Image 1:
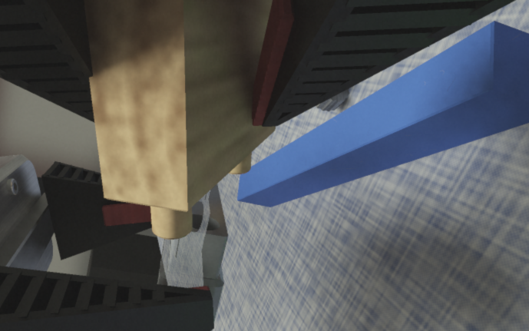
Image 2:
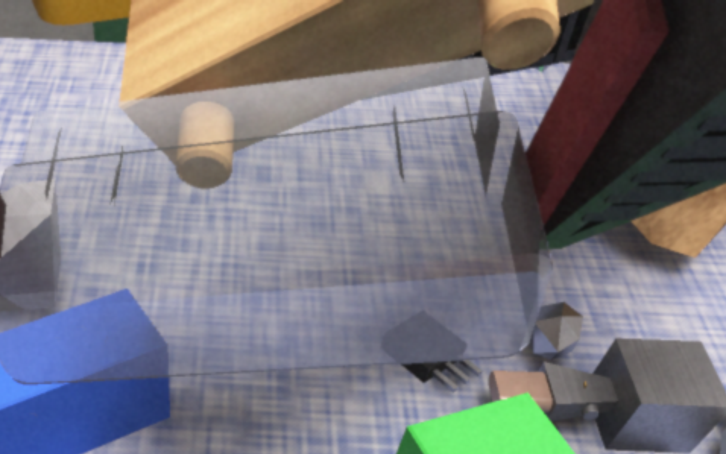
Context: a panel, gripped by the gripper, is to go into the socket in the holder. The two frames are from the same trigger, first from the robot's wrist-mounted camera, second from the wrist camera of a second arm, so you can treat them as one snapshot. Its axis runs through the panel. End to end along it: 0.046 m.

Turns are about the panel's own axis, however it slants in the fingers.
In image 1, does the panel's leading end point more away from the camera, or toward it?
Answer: away
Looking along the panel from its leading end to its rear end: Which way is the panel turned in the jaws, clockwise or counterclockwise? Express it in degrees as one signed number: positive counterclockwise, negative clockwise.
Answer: 23
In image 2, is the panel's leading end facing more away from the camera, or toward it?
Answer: toward
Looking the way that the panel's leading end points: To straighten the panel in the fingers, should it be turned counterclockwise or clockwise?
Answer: counterclockwise
